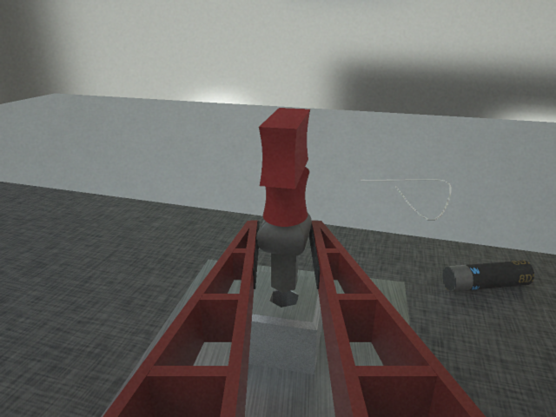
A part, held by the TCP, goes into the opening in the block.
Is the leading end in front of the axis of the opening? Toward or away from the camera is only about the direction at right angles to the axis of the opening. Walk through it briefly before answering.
Leading end at (284, 284), opening at (284, 297)
Gap along the axis ≈ 9.8 mm
Pushed straight in, it lands at (284, 306)
Its miss has a component of 8.6 px toward the viewer
Scale that way ≈ 1.62 px/mm
Offset = 8.6 / 1.62 = 5.3 mm
So: Yes

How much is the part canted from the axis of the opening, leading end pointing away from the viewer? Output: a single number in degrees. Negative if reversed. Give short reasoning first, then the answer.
If it were straight, the part would be seen about 55° from end-on
It's seen about 55° from end-on
Its upper end leans 55 - 55 = 0°
So: 0
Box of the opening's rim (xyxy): [269, 288, 298, 306]
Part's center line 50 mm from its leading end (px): (286, 153)
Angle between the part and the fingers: 90 deg
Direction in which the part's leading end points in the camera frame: [0.00, 0.91, 0.42]
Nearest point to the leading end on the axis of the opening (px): (284, 276)
